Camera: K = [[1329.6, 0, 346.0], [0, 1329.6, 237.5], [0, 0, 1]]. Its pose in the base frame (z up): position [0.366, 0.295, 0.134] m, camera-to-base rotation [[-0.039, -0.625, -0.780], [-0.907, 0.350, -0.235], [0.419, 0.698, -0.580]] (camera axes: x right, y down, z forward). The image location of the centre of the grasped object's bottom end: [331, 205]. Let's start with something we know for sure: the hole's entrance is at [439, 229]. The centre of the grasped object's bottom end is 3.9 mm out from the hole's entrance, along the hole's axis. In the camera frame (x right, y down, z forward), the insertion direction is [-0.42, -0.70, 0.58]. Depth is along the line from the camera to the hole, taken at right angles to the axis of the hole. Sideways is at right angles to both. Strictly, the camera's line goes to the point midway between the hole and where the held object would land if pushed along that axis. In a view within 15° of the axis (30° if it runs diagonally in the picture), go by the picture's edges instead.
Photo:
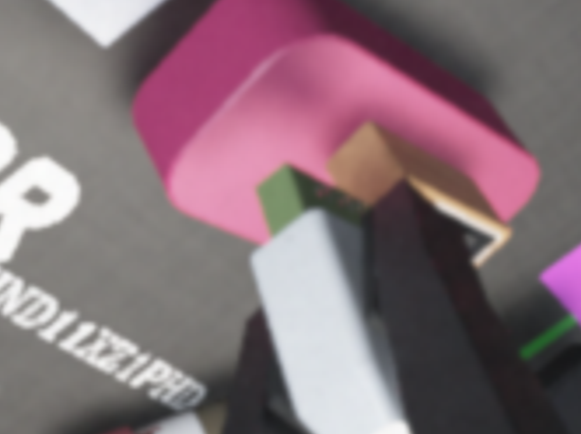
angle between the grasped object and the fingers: 30 degrees
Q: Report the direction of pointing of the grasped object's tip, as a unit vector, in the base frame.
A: [0.06, -0.15, -0.99]
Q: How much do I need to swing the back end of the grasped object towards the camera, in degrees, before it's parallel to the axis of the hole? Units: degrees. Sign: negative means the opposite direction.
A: 0
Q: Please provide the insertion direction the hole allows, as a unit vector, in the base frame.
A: [0.00, 0.00, -1.00]
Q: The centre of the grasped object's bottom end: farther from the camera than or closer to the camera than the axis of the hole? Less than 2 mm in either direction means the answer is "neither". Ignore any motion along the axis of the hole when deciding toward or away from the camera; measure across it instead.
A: closer
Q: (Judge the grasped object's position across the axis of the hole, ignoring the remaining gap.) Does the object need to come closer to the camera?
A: No.
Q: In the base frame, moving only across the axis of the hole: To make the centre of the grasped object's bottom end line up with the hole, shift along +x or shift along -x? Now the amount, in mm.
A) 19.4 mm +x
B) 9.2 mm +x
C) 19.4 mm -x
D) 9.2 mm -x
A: C
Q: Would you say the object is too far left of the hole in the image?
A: Yes
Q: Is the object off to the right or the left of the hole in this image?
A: The left
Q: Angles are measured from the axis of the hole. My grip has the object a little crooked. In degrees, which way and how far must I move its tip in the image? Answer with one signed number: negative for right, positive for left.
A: 9°
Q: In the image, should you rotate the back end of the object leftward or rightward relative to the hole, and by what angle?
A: Rightward, 9°
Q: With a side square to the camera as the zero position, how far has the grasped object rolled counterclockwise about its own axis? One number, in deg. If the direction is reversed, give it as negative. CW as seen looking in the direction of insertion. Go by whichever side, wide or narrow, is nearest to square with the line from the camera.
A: 29
